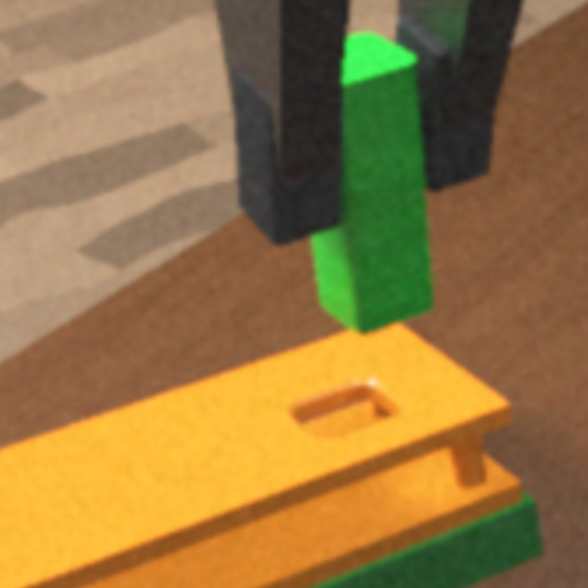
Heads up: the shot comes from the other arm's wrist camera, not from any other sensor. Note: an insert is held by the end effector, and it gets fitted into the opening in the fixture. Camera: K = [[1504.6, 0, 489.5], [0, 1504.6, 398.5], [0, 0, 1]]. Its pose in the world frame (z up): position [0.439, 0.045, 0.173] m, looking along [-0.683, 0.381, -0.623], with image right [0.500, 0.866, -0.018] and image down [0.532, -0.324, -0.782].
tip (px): [377, 303]
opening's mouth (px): [345, 408]
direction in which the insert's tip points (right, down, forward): [0.05, 0.81, 0.58]
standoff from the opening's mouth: 23.1 mm
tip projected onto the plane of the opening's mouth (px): [403, 452]
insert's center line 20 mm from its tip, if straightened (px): [352, 161]
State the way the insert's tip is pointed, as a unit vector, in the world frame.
[0.06, 0.00, -1.00]
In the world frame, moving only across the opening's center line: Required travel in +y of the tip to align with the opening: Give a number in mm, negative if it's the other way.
-0.9
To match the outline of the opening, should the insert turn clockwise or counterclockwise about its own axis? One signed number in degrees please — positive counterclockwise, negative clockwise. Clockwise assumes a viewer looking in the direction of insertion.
-5
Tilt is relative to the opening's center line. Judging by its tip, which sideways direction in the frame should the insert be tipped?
Right
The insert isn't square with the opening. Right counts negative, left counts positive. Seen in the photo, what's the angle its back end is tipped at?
-3°
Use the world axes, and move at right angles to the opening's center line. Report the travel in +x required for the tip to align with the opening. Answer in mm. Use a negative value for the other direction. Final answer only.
-17.6
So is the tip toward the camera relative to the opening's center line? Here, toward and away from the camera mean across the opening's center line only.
yes
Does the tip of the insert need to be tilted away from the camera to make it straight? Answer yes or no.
no
